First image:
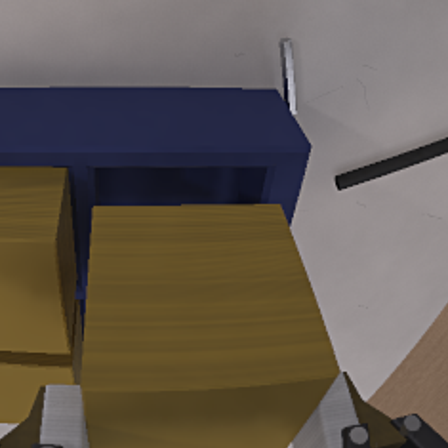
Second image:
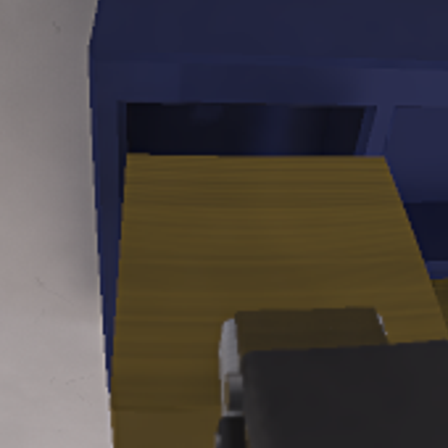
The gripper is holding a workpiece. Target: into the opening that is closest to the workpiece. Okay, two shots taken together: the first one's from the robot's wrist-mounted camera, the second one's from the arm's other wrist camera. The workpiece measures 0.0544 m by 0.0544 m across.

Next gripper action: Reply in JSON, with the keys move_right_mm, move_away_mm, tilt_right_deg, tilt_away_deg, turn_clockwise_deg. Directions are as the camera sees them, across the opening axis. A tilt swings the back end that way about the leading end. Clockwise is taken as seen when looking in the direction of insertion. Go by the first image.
{"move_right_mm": 0.1, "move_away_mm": -0.4, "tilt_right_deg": 0, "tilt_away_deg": 0, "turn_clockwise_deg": 0}
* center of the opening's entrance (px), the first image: (177, 236)
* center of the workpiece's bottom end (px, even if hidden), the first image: (181, 268)
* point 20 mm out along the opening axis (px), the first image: (182, 280)
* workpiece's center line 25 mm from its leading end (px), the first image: (188, 332)
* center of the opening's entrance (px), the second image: (238, 200)
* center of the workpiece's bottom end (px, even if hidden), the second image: (245, 244)
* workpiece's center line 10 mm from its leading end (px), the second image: (249, 276)
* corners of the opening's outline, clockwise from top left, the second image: (126, 107), (367, 112), (325, 271), (128, 270)
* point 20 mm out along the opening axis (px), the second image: (245, 260)
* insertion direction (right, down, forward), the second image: [0.01, -0.54, 0.84]
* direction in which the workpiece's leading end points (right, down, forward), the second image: [0.01, -0.55, 0.84]
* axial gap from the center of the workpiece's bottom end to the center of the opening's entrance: 14.8 mm
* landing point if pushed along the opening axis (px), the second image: (240, 200)
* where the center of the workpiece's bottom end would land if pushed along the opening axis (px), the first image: (177, 237)

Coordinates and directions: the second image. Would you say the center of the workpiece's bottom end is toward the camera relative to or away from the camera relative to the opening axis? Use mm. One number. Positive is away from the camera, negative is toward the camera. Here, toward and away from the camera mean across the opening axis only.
0.1
